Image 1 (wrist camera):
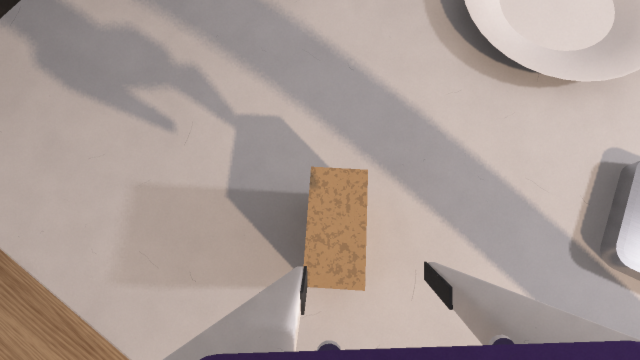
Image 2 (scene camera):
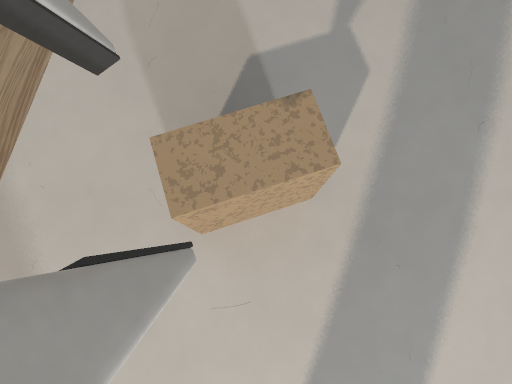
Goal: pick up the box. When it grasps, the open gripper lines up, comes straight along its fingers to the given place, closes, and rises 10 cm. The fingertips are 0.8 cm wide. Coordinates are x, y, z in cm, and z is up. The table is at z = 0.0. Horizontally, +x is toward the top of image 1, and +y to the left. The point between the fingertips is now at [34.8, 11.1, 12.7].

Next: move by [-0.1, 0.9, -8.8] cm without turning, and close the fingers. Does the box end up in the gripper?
Yes.
